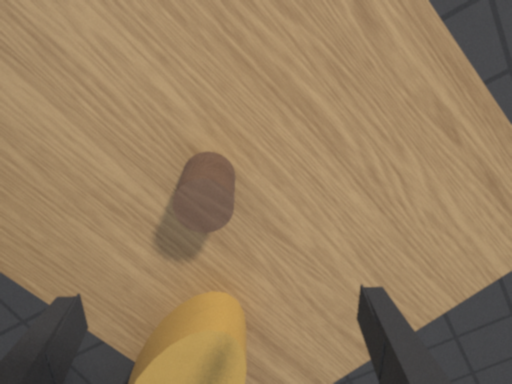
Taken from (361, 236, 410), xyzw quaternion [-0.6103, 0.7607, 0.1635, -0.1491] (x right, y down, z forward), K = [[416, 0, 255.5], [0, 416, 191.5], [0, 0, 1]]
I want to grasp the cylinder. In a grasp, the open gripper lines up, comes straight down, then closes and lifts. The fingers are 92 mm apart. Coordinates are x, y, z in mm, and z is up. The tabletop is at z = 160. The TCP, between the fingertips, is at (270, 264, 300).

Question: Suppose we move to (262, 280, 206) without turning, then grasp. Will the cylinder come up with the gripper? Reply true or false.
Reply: false

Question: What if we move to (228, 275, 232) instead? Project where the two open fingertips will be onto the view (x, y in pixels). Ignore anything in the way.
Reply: (139, 286) and (314, 281)

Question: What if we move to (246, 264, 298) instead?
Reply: (112, 356) and (363, 347)

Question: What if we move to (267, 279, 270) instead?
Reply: (77, 272) and (304, 266)

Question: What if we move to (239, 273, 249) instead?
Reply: (128, 290) and (320, 284)
